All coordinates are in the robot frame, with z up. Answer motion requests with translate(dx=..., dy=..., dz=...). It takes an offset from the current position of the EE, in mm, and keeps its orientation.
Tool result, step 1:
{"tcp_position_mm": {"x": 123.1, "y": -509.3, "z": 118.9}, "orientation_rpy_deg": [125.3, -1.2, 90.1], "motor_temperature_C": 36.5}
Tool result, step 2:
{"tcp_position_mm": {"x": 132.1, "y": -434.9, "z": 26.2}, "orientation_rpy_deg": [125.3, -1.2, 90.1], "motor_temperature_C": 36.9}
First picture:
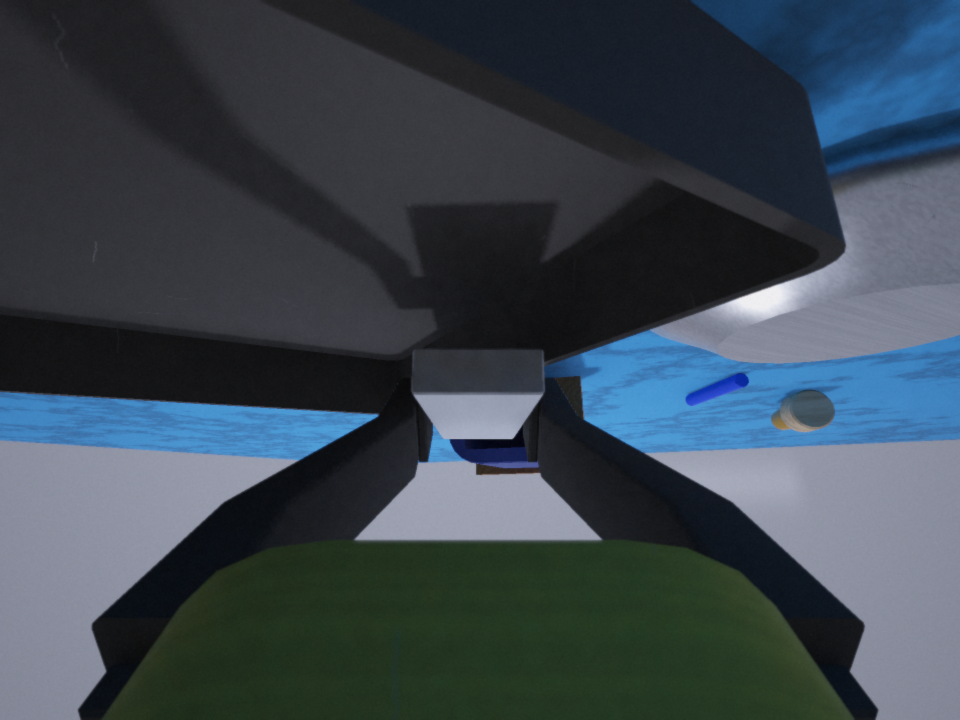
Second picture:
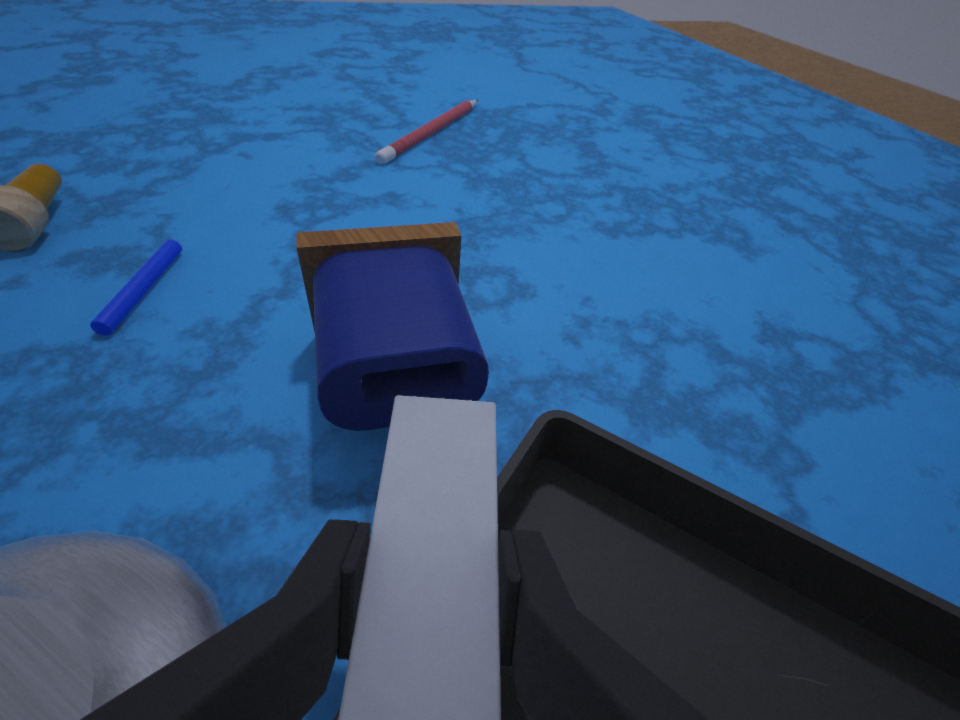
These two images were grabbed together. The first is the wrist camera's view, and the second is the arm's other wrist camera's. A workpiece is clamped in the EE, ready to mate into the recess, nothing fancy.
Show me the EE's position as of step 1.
{"x": 123.1, "y": -509.3, "z": 118.9}
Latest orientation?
[125.3, -1.2, 90.1]
